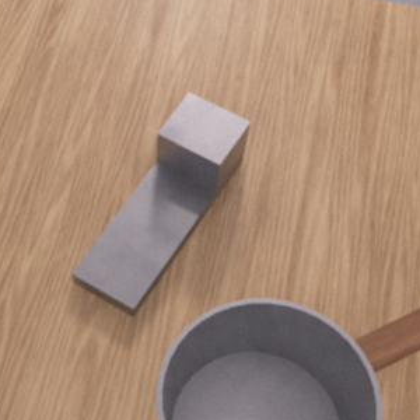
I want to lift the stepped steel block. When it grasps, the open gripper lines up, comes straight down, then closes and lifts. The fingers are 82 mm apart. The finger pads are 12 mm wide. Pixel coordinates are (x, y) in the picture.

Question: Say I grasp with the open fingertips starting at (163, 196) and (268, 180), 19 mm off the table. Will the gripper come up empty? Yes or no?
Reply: Yes
